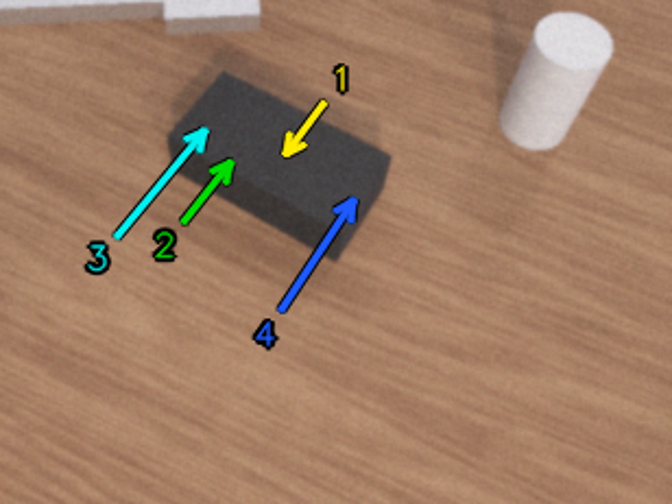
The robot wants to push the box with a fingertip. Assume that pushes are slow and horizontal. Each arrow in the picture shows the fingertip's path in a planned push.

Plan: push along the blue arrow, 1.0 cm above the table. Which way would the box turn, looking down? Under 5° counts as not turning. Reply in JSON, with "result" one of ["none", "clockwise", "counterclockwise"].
{"result": "counterclockwise"}
